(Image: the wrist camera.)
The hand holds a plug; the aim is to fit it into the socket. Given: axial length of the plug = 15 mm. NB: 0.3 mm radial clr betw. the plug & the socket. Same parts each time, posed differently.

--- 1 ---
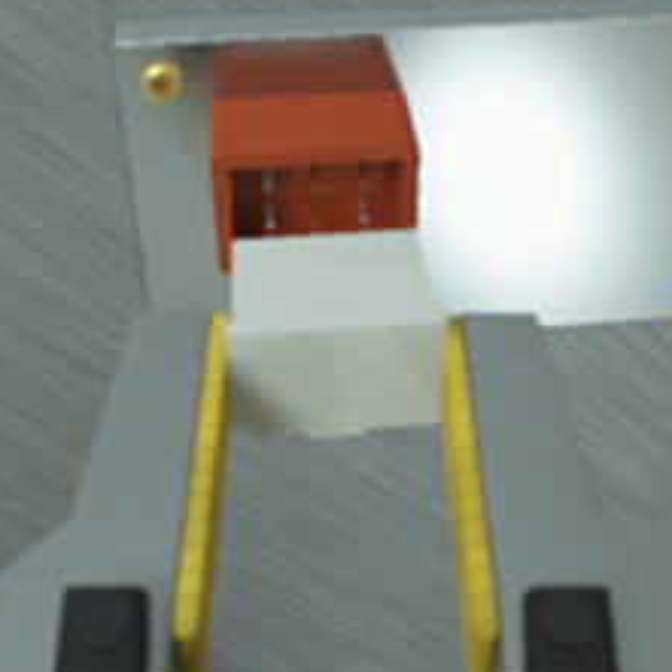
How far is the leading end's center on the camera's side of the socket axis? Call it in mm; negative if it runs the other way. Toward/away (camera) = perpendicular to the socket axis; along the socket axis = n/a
-1.9

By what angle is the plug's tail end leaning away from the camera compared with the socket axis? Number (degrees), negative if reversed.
-3

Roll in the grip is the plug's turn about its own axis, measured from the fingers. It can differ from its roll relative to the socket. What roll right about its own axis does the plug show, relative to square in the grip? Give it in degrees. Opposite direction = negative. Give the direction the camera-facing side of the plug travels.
0

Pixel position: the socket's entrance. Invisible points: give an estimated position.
[317, 212]

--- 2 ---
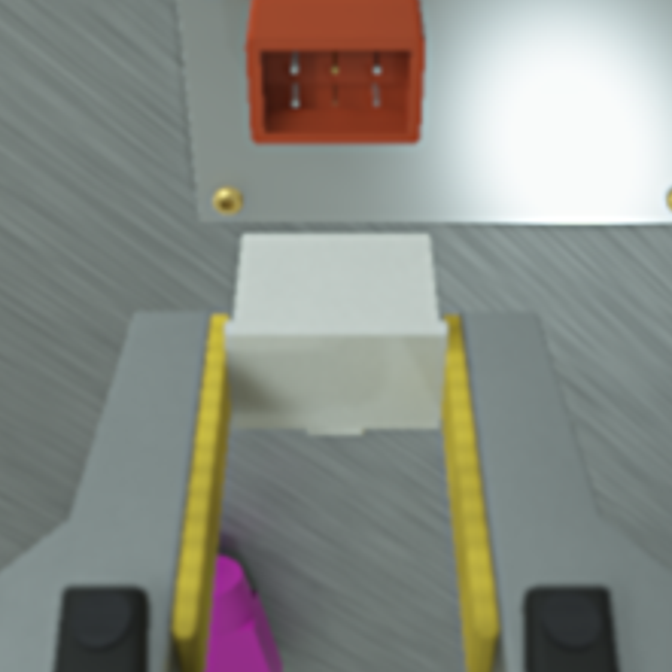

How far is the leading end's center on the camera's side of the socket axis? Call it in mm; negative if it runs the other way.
0.0

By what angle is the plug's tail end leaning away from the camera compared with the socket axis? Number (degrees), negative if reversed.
0

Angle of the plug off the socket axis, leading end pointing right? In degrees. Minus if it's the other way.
0

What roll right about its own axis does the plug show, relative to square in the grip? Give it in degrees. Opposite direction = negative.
0

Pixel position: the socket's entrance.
[335, 93]

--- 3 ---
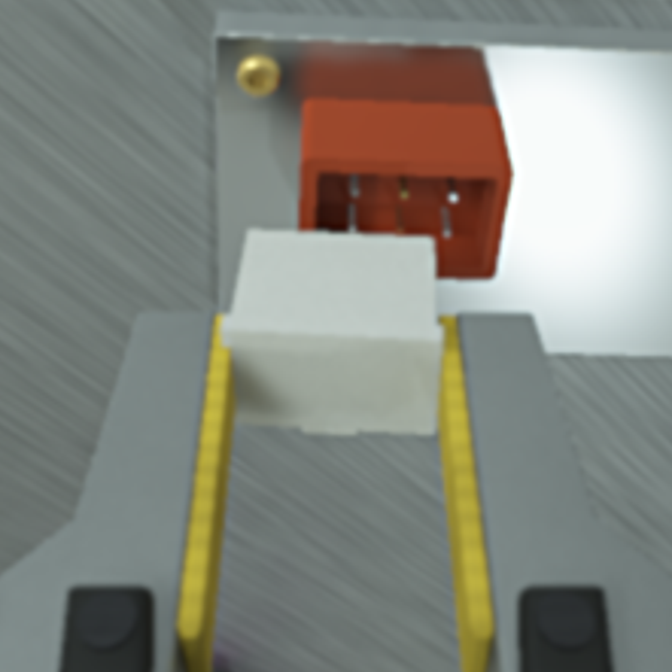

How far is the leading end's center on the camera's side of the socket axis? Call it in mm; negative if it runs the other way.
-0.9

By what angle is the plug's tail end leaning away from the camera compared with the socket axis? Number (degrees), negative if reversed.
0

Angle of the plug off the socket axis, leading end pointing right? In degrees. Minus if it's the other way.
4

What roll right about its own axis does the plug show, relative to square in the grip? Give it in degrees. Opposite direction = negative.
0

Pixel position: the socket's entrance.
[402, 222]

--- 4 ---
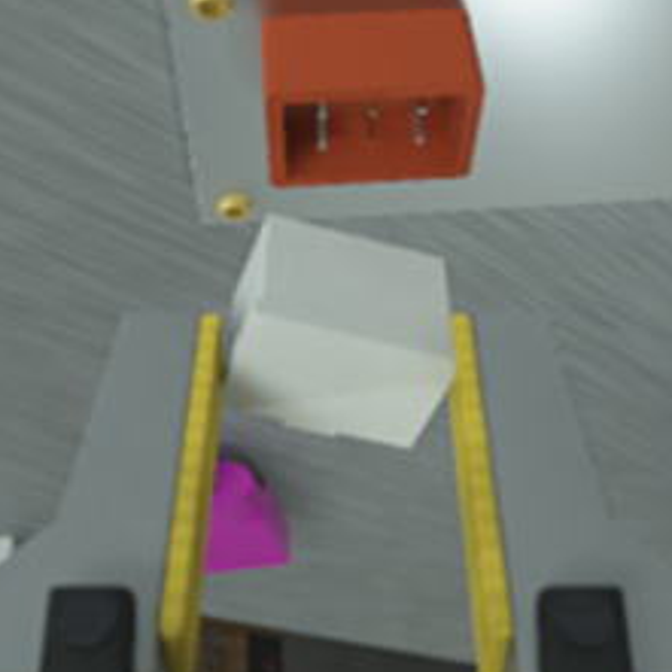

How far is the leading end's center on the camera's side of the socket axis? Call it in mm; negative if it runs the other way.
-6.6

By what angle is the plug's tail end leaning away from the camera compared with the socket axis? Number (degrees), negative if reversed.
-16

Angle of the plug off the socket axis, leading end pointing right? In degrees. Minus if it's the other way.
3

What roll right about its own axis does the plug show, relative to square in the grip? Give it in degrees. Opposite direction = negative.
19

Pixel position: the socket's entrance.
[373, 138]

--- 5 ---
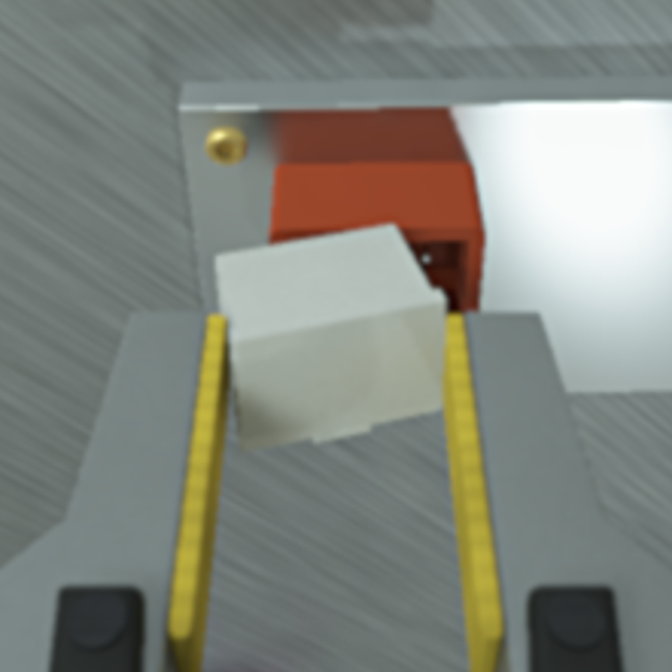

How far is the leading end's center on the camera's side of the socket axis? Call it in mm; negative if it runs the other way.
3.7

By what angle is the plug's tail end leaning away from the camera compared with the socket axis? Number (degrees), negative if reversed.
-9

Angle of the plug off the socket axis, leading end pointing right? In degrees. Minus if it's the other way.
-15

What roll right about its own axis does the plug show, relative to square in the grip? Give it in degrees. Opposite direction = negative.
-1

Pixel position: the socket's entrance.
[377, 286]
